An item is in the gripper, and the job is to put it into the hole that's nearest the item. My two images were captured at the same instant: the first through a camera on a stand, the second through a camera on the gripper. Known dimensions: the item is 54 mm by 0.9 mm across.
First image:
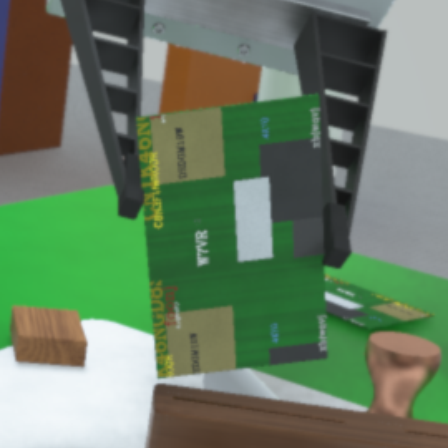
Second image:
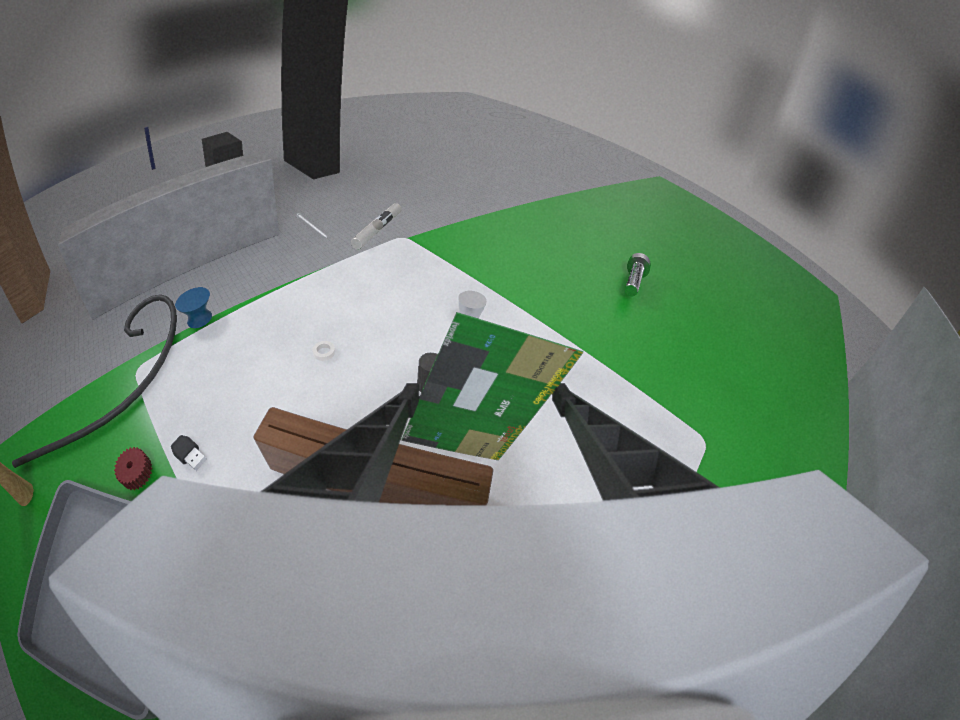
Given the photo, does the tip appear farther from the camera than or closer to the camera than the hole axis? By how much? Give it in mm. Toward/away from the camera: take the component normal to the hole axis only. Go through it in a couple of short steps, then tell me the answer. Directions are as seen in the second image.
The second image: tip at [451, 450], hole at [431, 473]
The first image: tip at [241, 368], hole at [257, 409]
Let g be the gap along the axis, d the offset away from the second image's camera, and s the offset to the right in the second image
s ≈ 8.5 mm
In the second image it looks 13.0 mm out along the axis: 0.46 g + 0.89 d - 0.04 s = 13.0
In the first image it looks 11.8 mm out along the axis: 0.93 g - 0.36 d - 0.08 s = 11.8
Solving: g = 16.0 mm, d = 6.7 mm
Answer: farther, 6.7 mm

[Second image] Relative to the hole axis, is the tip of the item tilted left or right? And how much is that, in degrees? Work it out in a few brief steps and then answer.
Tip at [451, 450]
50 mm back along its center line: [487, 392]
If it were straight, that would be at [464, 391]
The difference has a component of 23.9 px right
At about 2.32 px/mm, that's 23.9 / 2.32 = 10.3 mm
Its upper end leans asin(10.3 / 50) = 12° that way, so its tip points left
Answer: left, 12°

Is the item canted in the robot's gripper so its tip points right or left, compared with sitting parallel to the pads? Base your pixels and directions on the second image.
left

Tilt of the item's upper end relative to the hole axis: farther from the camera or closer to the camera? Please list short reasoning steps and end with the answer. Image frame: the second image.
Tip at [451, 450]
50 mm back along its center line: [487, 392]
If it were straight, that would be at [464, 391]
The difference has a component of 5.7 px farther from the camera
At about 1.79 px/mm, that's 5.7 / 1.79 = 3.2 mm
Its upper end leans asin(3.2 / 50) = 4° that way, so its tip points closer to the camera
Answer: farther

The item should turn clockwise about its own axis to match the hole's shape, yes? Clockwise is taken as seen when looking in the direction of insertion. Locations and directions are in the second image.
yes

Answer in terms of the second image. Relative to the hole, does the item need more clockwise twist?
Yes.
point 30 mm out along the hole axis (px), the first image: [272, 323]
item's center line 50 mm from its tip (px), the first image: [233, 220]
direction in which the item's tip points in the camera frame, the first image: [0.13, 0.94, 0.31]
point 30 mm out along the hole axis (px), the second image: [435, 445]
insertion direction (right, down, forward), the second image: [-0.16, 0.67, 0.72]
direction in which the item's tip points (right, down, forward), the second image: [-0.36, 0.66, 0.65]
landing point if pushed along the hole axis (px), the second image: [448, 465]
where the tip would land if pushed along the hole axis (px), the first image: [234, 415]
